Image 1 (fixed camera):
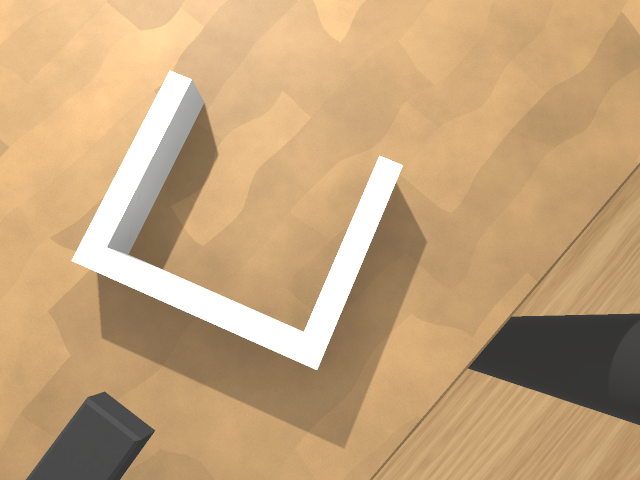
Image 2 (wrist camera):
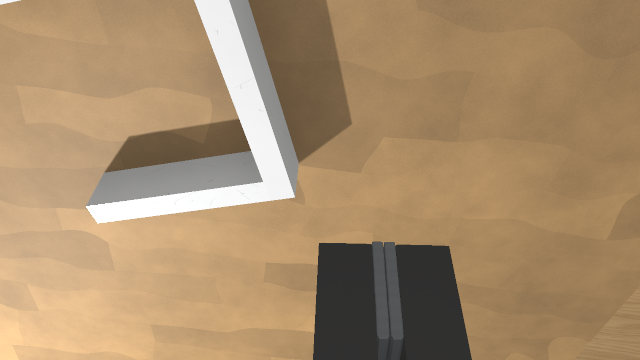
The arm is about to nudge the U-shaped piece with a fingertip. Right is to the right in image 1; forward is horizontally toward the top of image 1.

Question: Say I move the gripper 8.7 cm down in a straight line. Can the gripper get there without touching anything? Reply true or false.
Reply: true
